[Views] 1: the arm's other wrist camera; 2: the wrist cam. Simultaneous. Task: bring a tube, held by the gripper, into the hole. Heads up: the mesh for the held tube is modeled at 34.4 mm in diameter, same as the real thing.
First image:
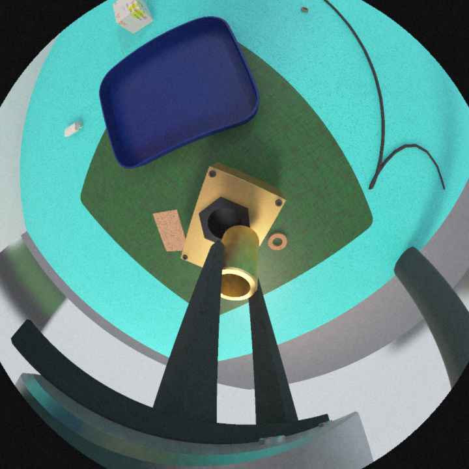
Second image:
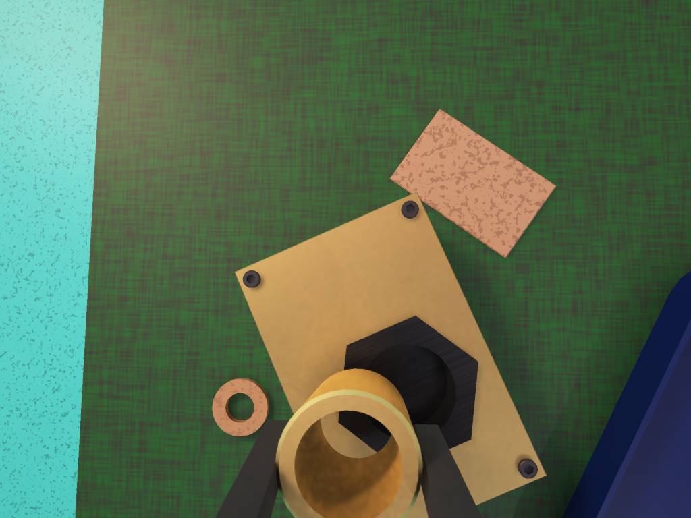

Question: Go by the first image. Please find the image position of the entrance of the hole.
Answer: (224, 224)
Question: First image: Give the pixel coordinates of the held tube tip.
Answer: (240, 241)
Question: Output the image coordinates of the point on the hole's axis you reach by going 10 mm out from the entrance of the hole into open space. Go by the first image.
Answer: (223, 229)
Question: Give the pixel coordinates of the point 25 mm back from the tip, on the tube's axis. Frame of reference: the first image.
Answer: (237, 258)
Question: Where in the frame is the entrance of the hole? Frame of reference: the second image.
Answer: (408, 392)
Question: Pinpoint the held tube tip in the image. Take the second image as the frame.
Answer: (357, 419)
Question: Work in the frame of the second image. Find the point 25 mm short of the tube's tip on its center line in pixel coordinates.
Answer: (353, 436)
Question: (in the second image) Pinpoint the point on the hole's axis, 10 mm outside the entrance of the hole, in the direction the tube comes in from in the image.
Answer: (410, 397)
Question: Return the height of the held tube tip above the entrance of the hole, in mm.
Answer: 16
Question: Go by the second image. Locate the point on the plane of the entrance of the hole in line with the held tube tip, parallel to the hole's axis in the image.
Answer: (358, 408)
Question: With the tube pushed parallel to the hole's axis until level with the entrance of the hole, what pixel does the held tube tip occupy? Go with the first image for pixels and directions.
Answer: (241, 233)
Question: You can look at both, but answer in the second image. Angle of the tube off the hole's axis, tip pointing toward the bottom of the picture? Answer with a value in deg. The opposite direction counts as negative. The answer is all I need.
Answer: 3
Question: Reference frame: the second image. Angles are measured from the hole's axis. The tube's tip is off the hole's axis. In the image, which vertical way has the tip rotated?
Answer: Down
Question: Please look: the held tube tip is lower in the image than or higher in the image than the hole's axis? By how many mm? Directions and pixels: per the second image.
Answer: 6 mm lower
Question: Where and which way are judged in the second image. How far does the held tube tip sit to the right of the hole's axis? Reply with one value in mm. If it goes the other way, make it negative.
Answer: -19
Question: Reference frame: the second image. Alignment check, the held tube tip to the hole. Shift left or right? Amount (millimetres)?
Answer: 19 mm right
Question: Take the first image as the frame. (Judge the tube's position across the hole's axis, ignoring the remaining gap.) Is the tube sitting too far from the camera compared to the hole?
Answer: Yes
